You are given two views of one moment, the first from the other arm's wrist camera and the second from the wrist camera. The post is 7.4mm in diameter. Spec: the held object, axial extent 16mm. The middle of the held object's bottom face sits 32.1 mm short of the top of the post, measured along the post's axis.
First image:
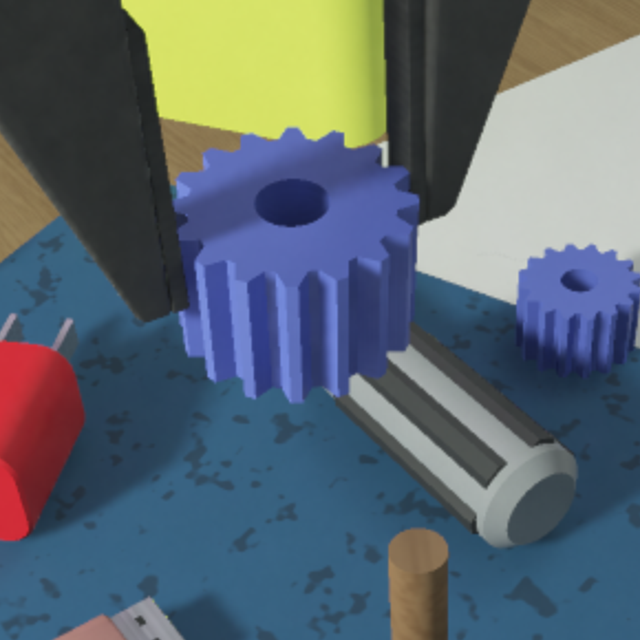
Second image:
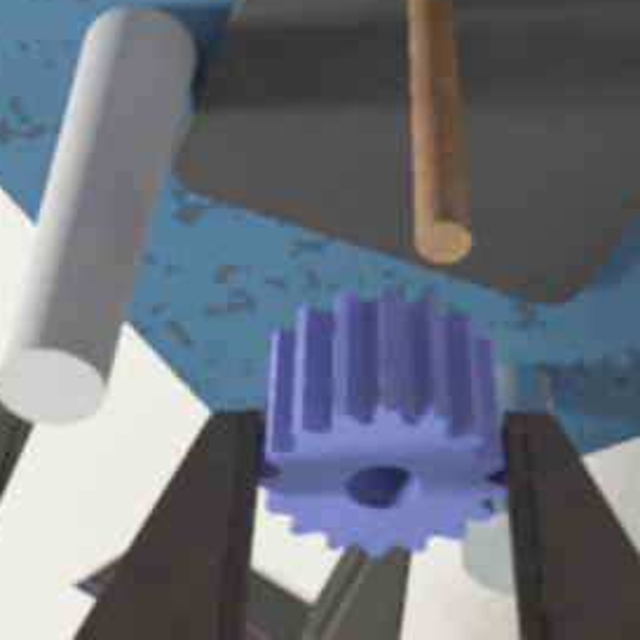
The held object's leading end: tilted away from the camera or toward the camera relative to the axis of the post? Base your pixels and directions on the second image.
Toward
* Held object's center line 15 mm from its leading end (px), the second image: [382, 481]
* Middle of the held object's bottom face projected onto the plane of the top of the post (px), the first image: [316, 519]
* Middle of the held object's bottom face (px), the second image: [380, 364]
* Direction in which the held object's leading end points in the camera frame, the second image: [0.00, -0.63, 0.78]
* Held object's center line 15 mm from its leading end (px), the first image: [292, 208]
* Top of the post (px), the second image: [443, 243]
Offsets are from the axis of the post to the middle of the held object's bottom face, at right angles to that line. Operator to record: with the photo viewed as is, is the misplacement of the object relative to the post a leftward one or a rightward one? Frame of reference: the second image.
Leftward
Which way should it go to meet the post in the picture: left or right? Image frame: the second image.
Right
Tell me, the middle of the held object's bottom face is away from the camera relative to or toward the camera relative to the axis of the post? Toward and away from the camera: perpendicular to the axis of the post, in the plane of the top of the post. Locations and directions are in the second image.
Toward
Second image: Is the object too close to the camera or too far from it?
Too close
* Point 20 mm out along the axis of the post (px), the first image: [415, 432]
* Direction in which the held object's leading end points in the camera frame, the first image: [0.03, 0.64, 0.77]
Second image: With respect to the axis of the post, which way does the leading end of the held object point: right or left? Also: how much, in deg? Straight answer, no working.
Left, 0.7°
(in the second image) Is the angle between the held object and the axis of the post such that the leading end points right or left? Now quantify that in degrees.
Left, 0.7°
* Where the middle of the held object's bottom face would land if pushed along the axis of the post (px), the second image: [381, 180]
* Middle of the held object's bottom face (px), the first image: [297, 319]
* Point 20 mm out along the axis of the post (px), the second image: [449, 352]
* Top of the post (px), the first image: [418, 550]
